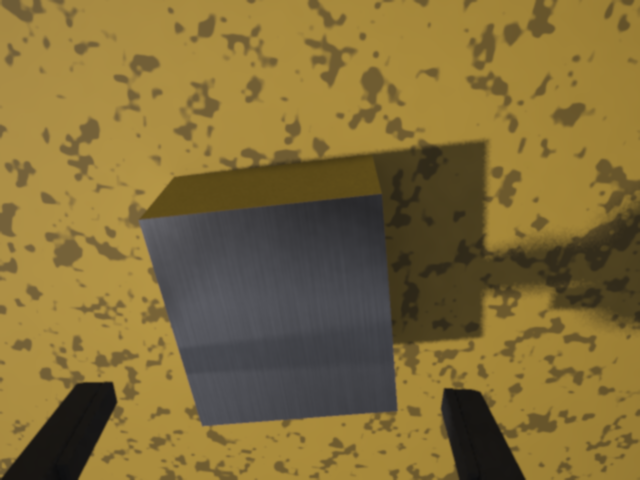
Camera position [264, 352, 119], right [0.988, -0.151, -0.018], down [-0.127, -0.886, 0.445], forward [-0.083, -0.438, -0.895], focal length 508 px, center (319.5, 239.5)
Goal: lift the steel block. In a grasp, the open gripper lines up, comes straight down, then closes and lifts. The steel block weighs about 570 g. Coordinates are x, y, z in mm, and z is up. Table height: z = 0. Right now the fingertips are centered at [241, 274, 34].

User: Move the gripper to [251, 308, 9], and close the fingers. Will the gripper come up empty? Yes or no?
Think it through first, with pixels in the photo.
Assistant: Open fingertips: [149, 202] and [456, 206]
Their height above the table: 9 mm
Way in: clear.
The fingers overlap it by 17 mm from their tips.
Width at the pads: 48 mm
Once gripped, the pads press on it head-on.
Weight: about 570 g
Center of mass: [285, 293], 22 mm horizontally from the middle of where it's gripped
The pads can hold that.
Answer: No

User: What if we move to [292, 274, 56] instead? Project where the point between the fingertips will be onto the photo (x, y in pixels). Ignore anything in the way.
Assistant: [552, 456]

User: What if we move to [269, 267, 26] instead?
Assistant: [400, 381]

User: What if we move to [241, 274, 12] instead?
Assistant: [286, 334]

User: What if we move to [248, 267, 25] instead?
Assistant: [312, 387]

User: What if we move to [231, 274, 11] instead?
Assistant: [248, 336]
